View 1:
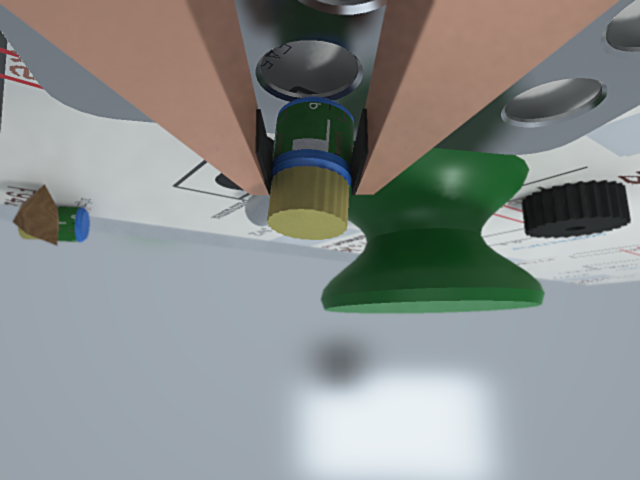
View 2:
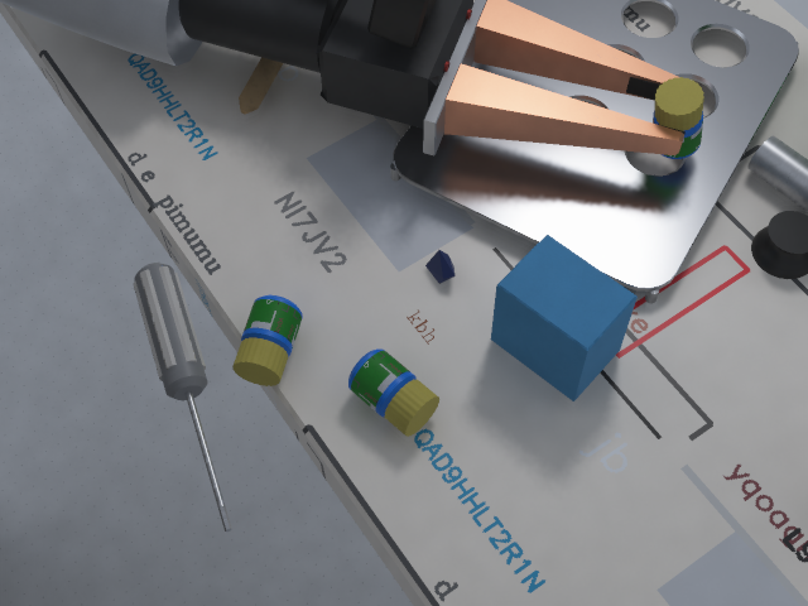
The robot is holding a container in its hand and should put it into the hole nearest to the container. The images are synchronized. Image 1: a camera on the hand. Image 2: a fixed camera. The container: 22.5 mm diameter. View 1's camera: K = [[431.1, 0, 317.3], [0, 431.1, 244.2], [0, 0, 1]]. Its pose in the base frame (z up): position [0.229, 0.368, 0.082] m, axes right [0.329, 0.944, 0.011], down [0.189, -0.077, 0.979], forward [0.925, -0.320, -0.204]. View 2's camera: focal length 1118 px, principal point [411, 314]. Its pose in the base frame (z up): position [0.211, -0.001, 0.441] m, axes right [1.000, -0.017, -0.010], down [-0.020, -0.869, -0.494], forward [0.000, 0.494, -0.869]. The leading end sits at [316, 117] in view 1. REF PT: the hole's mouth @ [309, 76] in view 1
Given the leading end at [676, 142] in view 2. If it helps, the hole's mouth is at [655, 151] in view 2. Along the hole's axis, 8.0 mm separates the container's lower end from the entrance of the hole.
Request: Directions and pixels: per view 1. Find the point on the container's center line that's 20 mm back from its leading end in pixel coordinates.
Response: [311, 177]
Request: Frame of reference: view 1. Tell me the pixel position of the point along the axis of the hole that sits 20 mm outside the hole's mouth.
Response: [310, 142]
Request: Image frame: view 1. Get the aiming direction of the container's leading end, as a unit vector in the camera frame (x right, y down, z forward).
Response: [0.07, -0.94, 0.34]
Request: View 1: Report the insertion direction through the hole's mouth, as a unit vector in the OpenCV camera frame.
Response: [-0.01, -0.98, 0.20]
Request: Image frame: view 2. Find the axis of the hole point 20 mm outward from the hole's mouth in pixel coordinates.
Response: [663, 124]
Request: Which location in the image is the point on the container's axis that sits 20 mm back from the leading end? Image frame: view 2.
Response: [678, 116]
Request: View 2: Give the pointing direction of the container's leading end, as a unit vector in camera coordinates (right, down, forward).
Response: [0.17, 0.46, 0.87]
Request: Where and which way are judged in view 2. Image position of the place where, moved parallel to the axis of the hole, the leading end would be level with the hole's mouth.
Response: [673, 152]
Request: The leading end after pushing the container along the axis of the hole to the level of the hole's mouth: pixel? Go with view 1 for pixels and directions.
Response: [315, 92]
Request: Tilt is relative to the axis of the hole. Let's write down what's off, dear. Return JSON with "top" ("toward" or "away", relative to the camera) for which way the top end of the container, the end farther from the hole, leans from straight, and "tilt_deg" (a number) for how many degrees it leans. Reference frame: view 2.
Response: {"top": "toward", "tilt_deg": 5}
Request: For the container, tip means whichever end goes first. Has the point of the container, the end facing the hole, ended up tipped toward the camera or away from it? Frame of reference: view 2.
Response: Away from it
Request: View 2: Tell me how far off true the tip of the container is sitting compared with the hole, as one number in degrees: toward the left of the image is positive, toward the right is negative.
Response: -8°
